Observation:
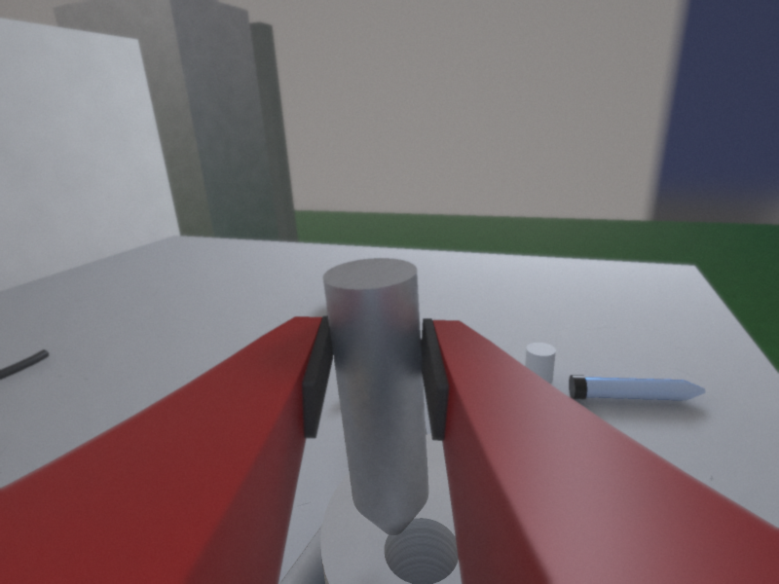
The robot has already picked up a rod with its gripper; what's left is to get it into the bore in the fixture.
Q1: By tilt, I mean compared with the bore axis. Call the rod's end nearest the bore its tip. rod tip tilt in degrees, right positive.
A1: 2

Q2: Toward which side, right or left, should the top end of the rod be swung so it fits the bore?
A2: right

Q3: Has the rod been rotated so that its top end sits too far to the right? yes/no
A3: no

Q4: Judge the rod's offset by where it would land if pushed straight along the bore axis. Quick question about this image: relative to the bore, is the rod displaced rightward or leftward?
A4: It's displaced leftward.

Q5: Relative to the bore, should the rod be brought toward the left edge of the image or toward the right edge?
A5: It should be brought toward the right edge.

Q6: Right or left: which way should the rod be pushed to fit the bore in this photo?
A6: It should be pushed to the right.

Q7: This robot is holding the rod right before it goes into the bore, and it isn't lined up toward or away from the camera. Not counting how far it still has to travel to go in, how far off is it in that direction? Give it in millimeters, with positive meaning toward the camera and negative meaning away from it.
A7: -2.3 mm

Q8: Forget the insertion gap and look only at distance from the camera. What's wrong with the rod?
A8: Too far from the camera.
